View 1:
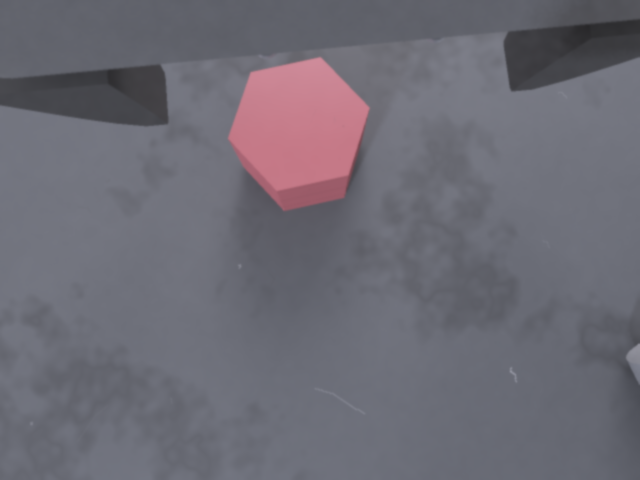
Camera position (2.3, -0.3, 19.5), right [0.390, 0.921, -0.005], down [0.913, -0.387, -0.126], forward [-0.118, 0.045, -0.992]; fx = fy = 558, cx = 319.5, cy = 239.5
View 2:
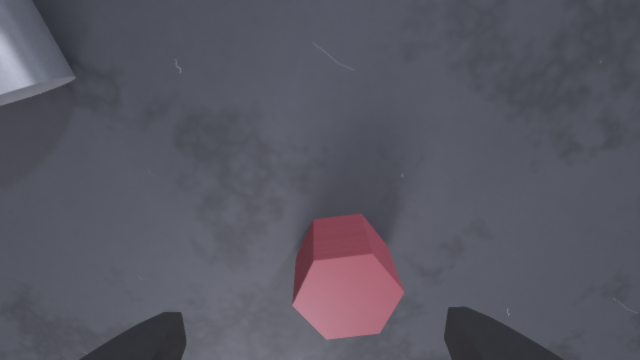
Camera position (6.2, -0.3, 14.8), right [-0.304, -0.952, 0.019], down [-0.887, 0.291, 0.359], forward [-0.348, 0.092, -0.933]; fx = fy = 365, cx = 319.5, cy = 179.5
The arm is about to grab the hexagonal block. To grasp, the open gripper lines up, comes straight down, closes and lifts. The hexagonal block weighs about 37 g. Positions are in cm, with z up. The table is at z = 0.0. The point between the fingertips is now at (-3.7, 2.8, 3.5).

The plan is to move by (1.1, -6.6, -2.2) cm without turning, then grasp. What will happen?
A finger hits the hexagonal block on the way in.

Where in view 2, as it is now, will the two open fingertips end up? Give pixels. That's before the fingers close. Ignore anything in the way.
(336, 228) and (579, 224)

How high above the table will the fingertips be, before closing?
1.3 cm

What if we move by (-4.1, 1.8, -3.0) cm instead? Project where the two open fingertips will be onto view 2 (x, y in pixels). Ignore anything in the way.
(205, 351) and (405, 347)

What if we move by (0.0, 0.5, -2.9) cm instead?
(195, 283) and (414, 279)

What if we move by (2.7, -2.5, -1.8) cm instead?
(228, 228) and (479, 224)
